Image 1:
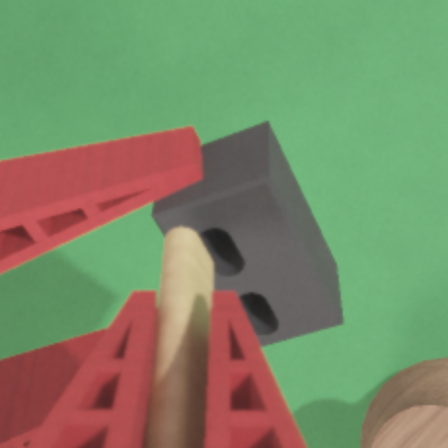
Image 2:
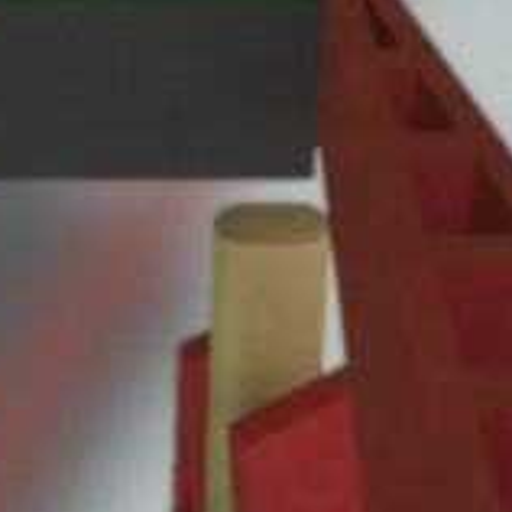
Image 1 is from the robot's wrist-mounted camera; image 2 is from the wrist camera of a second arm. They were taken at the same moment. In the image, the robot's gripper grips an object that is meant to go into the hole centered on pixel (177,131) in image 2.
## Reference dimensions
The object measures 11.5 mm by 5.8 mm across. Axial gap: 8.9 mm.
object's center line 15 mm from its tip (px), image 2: x=267, y=336
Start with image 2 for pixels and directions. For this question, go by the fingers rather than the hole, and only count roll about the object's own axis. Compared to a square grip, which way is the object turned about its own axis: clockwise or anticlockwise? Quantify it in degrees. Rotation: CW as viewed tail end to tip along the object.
anticlockwise, 23°
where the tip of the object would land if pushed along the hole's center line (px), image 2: x=275, y=140
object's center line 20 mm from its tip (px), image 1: x=184, y=336
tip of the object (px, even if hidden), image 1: x=189, y=250
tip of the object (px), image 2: x=272, y=218
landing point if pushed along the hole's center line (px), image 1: x=192, y=218
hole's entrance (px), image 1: x=221, y=252
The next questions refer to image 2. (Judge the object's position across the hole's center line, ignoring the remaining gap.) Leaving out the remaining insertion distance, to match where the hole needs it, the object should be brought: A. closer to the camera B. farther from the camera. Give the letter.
B
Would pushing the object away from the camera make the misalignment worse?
No
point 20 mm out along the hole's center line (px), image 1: x=217, y=331
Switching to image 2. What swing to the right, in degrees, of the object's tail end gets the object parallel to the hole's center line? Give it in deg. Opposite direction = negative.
0
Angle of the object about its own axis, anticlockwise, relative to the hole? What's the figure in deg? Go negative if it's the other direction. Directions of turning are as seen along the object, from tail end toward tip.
-1
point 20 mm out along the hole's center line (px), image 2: x=176, y=299
